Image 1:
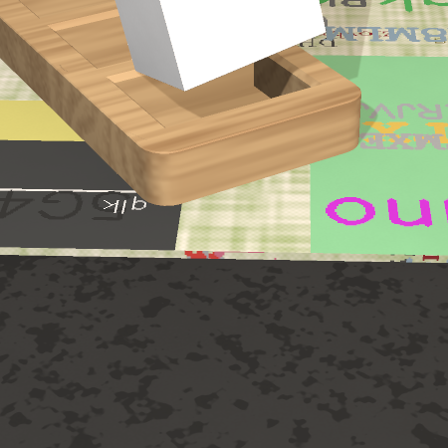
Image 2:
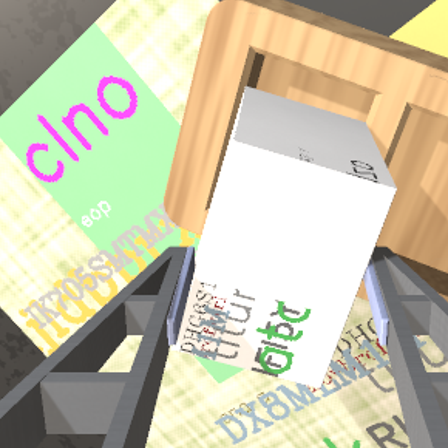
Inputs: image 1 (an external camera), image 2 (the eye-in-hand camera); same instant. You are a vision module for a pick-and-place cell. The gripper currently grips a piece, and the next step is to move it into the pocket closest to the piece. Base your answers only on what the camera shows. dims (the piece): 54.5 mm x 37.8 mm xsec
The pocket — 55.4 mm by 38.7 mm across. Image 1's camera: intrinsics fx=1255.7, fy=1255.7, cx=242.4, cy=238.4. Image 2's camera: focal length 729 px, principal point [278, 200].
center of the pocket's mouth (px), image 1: [213, 80]
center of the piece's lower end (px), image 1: [229, 52]
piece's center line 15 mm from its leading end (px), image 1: [218, 9]
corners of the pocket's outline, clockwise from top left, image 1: [114, 77], [254, 41], [313, 83], [167, 123]
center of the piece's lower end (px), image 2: [279, 186]
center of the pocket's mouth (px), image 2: [287, 156]
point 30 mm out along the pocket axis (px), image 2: [262, 191]
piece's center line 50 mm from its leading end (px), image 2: [279, 251]
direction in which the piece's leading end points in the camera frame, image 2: [0.00, -0.34, 0.94]
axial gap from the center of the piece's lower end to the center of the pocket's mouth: 8.1 mm
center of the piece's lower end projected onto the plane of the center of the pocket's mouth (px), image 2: [285, 177]
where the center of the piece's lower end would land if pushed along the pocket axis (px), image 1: [229, 74]

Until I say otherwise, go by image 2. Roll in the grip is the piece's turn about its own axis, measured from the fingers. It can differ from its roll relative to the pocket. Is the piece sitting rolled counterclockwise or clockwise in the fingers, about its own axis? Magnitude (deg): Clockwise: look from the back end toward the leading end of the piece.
clockwise, 17°

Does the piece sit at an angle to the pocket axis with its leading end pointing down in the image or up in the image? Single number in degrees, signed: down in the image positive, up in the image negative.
4

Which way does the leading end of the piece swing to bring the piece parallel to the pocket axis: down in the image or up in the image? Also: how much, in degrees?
up, 4°

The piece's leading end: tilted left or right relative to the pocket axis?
left

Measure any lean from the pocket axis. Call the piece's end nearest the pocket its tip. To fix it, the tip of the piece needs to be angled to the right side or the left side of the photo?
It needs to be angled to the right side.

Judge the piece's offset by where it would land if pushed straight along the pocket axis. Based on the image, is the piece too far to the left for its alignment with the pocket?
Yes

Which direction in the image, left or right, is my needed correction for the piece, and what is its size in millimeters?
Right, 0.7 mm

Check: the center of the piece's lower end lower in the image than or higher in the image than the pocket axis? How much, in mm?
lower, 7.3 mm
